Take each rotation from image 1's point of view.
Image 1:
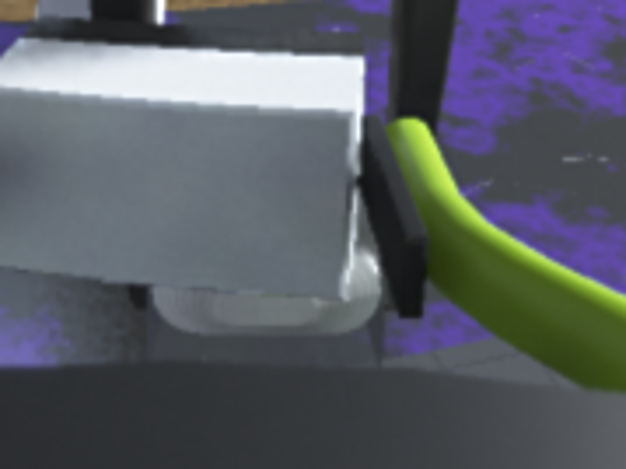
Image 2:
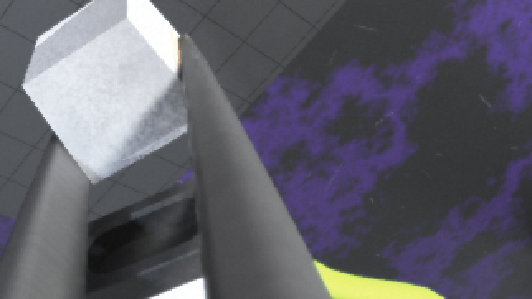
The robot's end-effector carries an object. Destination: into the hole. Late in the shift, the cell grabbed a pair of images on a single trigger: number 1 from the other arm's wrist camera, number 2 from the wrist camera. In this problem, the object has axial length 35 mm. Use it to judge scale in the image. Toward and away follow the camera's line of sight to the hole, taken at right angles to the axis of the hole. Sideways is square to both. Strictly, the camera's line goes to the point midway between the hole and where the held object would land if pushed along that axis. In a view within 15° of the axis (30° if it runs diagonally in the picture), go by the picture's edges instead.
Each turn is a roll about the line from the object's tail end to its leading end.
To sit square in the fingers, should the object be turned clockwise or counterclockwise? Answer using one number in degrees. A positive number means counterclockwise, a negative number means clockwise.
0.0

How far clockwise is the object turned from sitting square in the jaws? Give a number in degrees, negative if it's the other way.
0.0
